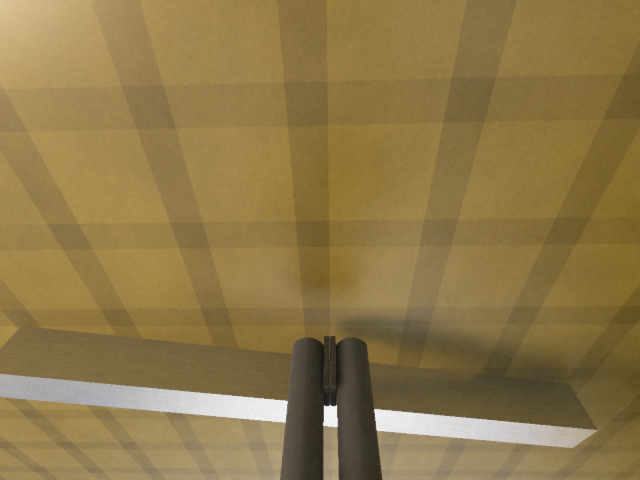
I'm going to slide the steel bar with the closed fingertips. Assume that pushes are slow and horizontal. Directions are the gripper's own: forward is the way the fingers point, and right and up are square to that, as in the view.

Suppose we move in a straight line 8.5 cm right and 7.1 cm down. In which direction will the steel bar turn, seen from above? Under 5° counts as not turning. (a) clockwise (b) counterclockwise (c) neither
a

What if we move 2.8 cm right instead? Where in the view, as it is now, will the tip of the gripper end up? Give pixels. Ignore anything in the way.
(398, 345)

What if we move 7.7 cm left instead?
(142, 346)
